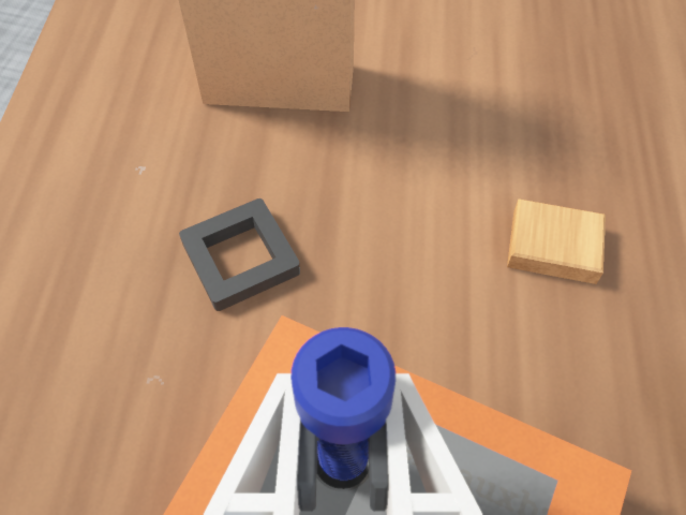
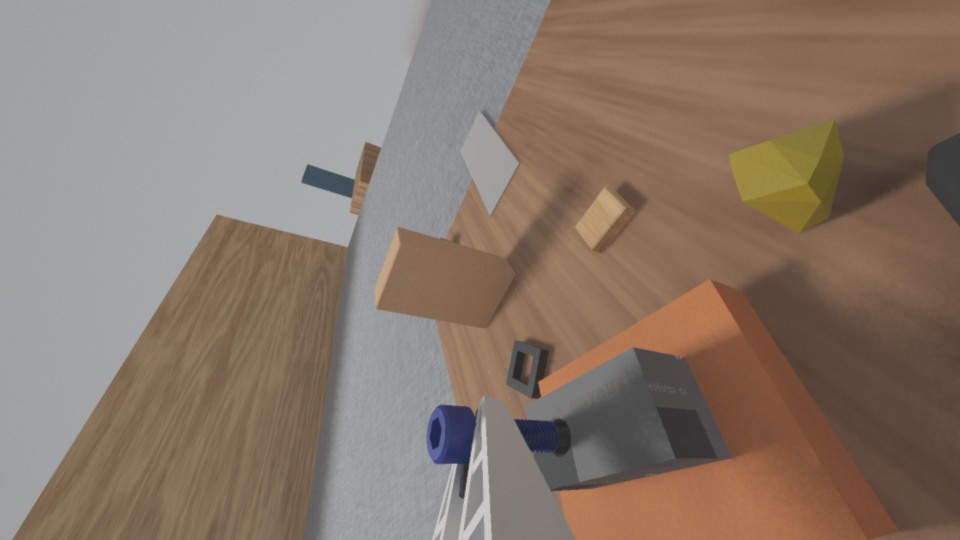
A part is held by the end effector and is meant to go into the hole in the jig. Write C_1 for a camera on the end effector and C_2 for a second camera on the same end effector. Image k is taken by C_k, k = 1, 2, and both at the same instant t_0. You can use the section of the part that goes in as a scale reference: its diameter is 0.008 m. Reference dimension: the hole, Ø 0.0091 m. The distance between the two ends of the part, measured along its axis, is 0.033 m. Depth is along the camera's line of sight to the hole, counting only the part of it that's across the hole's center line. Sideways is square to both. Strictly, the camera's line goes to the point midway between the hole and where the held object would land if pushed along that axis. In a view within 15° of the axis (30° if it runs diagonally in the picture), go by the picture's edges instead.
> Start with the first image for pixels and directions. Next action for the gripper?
It's lined up and straight, so push it straight in.
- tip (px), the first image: (343, 455)
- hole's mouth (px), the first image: (342, 459)
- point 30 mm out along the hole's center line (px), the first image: (342, 389)
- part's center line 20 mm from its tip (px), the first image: (343, 411)
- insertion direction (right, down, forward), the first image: [0.00, 0.53, 0.85]
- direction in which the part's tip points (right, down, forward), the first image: [0.00, 0.53, 0.85]
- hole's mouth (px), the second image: (558, 436)
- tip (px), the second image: (550, 436)
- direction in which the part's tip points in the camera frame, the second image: [0.87, 0.23, 0.43]
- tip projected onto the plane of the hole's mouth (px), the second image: (559, 436)
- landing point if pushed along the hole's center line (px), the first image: (343, 461)
